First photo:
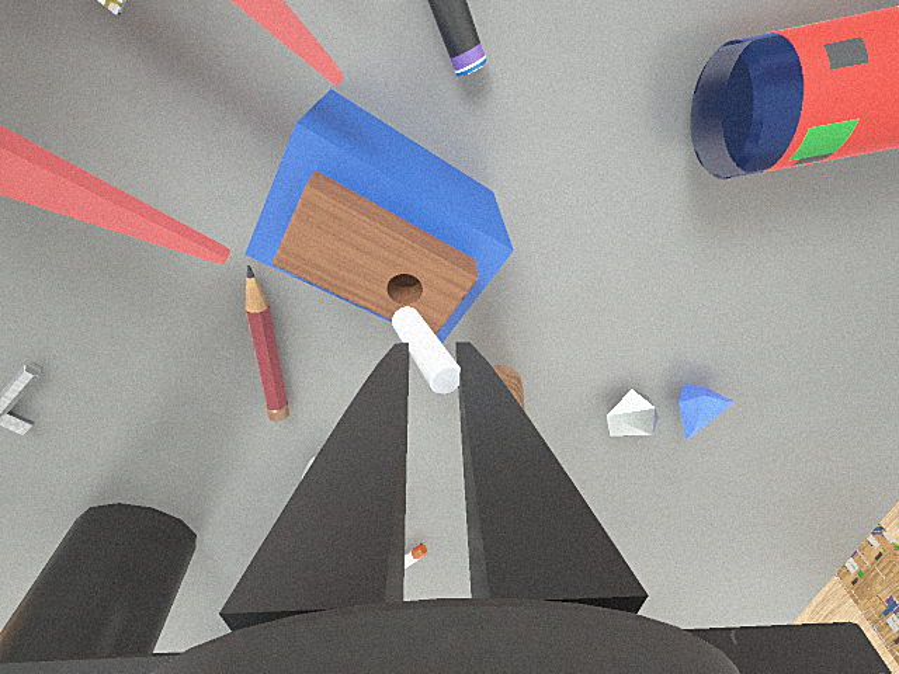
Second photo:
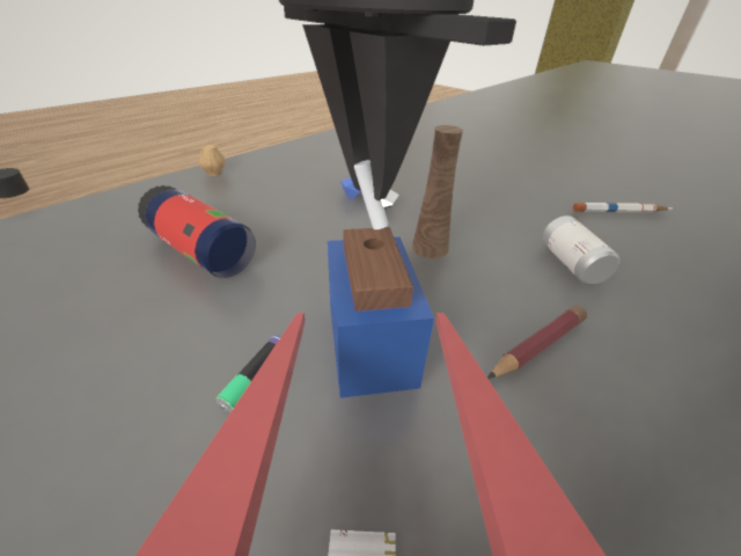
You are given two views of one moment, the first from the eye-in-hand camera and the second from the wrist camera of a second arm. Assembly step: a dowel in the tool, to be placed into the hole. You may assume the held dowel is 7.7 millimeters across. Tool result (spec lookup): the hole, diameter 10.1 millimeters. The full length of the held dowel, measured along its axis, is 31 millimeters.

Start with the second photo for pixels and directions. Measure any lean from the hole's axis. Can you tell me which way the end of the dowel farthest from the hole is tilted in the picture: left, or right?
Left
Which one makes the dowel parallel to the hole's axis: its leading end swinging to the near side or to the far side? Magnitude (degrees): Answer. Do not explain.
9° to the far side
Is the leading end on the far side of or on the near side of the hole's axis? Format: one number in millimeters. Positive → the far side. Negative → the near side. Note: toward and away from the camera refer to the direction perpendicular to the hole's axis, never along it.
3.3
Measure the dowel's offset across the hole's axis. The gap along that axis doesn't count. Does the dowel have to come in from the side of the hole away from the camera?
Yes
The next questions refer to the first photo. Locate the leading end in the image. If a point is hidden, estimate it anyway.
(405,319)
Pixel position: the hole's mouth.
(404,289)
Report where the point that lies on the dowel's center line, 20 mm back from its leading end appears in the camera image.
(429,355)
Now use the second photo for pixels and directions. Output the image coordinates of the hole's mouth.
(373,244)
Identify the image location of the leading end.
(380,226)
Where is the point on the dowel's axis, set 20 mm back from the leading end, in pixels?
(369,187)
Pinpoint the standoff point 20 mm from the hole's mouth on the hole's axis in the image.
(375,207)
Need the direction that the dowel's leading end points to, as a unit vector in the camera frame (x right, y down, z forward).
[0.28, 0.85, 0.45]
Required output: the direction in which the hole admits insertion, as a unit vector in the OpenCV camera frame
[-0.03, 0.79, 0.62]
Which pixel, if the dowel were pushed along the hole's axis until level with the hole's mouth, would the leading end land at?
(380,240)
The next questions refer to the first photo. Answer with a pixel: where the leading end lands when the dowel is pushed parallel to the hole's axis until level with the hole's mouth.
(406,303)
